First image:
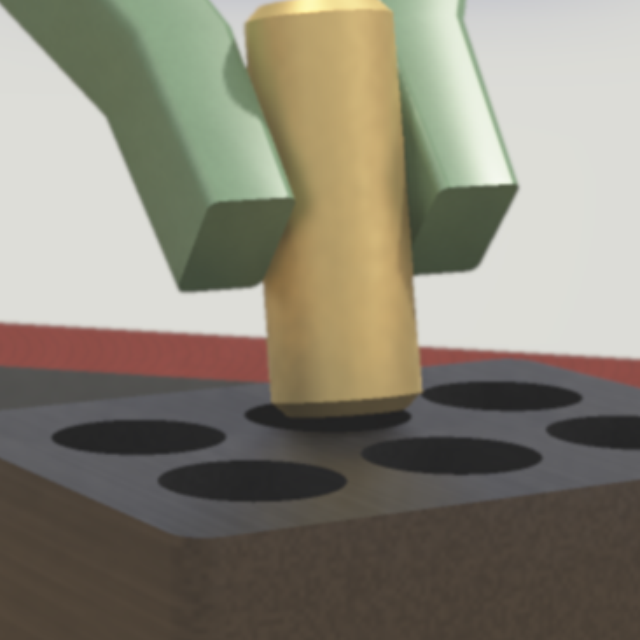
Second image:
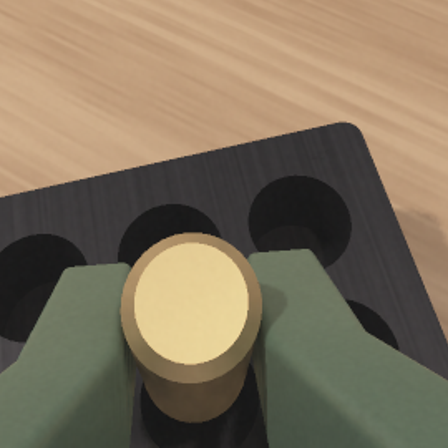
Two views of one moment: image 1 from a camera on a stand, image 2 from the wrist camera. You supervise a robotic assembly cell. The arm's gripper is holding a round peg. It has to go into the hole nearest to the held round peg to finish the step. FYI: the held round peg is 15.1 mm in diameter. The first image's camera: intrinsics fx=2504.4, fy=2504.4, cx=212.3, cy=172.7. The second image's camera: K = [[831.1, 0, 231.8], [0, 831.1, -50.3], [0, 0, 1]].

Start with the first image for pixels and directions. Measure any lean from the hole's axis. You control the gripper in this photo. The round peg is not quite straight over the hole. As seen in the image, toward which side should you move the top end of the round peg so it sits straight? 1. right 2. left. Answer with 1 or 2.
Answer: 1
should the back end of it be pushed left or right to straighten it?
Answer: right
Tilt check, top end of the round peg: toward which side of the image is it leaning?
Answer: Left
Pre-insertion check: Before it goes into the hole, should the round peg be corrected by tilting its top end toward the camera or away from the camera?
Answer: Its top end should be tilted 8° toward the camera.
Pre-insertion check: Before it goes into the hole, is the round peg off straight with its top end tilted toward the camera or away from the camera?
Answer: Its top end is tilted 8° away from the camera.
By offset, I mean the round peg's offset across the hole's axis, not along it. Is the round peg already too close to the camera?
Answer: Yes
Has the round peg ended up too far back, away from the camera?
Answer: No
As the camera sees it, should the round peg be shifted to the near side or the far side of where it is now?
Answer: the far side
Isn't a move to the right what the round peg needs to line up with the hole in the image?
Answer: No
